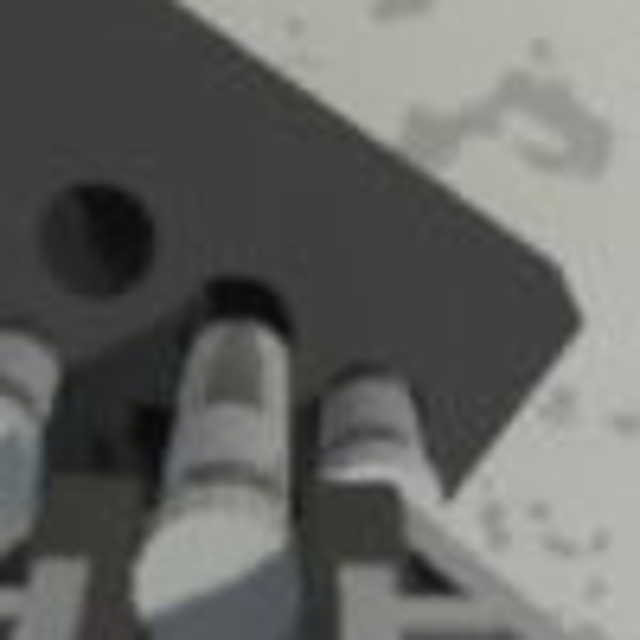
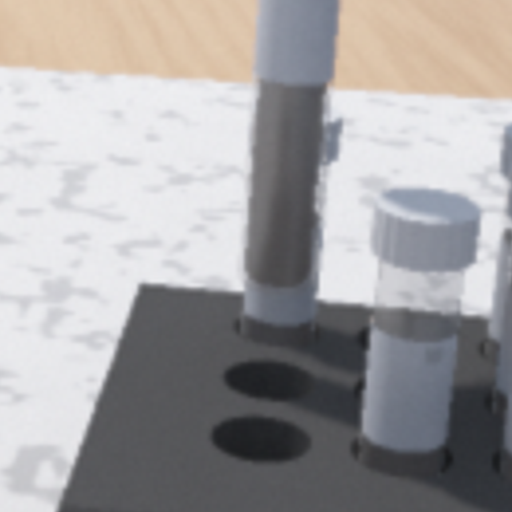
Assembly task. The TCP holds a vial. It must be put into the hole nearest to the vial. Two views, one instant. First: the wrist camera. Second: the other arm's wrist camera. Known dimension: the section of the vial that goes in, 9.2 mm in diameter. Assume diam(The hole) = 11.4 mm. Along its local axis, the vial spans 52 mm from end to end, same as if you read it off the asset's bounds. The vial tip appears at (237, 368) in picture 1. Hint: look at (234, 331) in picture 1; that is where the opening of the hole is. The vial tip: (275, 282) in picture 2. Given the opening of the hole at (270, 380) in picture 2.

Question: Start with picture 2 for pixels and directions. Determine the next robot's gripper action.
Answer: It's lined up and straight, so slide it straight in.
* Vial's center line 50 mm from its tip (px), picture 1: (218, 577)
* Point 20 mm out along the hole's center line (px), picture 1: (228, 393)
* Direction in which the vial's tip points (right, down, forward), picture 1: [0.02, -0.38, 0.93]
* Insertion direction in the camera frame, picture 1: [0.02, -0.38, 0.93]
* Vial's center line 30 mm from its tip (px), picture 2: (296, 36)
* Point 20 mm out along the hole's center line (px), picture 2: (283, 222)
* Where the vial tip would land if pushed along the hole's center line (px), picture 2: (267, 378)
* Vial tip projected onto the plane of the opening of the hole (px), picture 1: (240, 331)
